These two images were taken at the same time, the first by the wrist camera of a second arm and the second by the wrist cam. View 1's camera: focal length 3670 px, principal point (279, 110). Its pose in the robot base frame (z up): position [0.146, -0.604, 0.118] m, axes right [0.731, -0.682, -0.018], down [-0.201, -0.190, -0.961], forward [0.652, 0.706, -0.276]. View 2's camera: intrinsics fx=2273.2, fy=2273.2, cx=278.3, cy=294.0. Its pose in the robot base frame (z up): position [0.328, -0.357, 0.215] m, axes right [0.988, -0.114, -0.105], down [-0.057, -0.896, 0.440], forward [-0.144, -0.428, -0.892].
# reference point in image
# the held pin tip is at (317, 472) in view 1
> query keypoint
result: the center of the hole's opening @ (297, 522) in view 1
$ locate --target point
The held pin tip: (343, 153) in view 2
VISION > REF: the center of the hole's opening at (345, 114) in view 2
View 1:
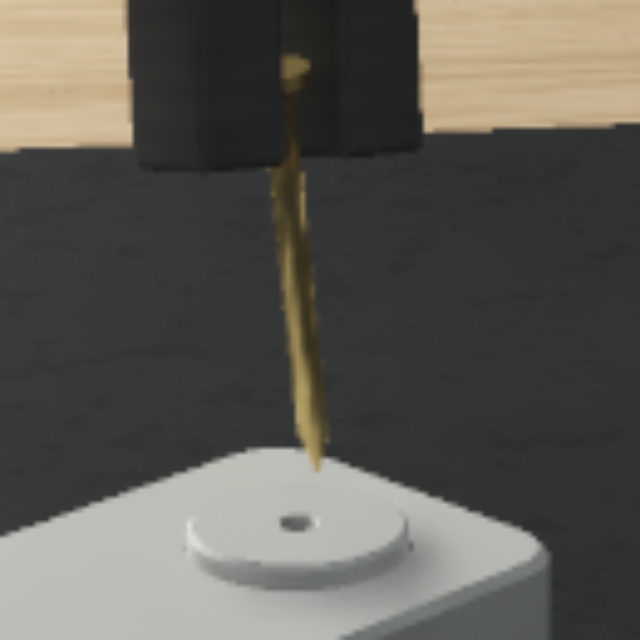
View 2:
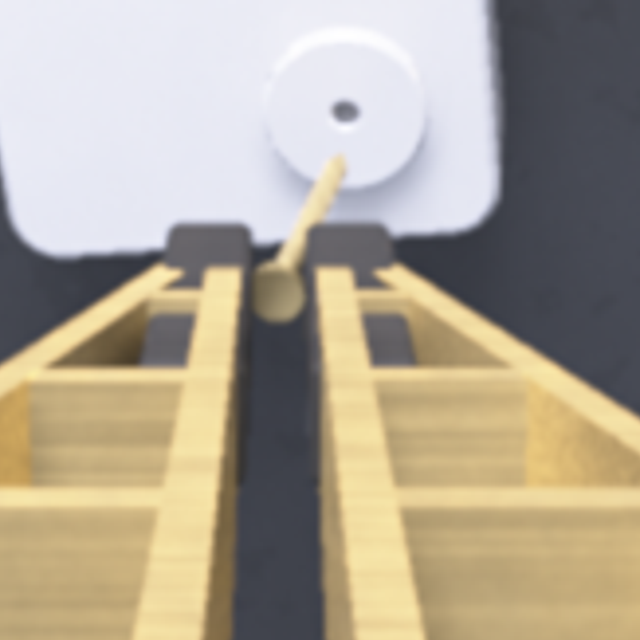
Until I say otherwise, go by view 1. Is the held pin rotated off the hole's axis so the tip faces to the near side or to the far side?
Far side
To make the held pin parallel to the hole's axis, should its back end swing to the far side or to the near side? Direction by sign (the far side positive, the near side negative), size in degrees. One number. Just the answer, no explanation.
4
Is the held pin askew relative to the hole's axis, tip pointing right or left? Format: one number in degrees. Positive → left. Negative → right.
-5
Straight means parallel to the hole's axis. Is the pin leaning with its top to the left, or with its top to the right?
Top to the left
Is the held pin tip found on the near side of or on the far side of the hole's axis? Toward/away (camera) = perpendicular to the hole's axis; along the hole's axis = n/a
Near side
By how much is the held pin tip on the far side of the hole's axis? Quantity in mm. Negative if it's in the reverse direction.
-1.6
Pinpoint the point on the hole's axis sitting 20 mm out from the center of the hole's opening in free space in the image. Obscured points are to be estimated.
(292, 245)
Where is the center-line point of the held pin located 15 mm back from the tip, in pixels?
(295, 268)
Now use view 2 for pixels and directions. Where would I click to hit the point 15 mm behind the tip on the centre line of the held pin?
(310, 221)
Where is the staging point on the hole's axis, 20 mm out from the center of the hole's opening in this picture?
(326, 202)
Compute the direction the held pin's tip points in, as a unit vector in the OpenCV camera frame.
[0.21, -0.44, 0.87]
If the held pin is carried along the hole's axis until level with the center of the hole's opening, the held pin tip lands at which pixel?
(346, 135)
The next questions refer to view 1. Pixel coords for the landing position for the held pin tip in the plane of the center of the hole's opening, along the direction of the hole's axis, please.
(318, 531)
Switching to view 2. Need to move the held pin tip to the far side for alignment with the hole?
No
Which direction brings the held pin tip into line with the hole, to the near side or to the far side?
Near side
